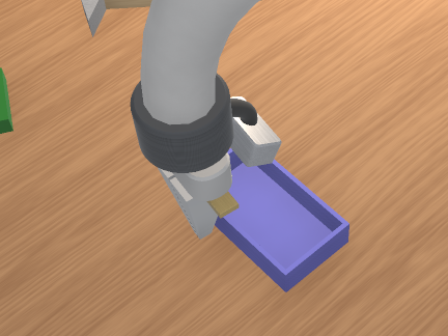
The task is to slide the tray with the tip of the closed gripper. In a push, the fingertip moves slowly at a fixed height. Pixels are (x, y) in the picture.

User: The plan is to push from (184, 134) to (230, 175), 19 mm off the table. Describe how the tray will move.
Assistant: It slides along with almost no turn.
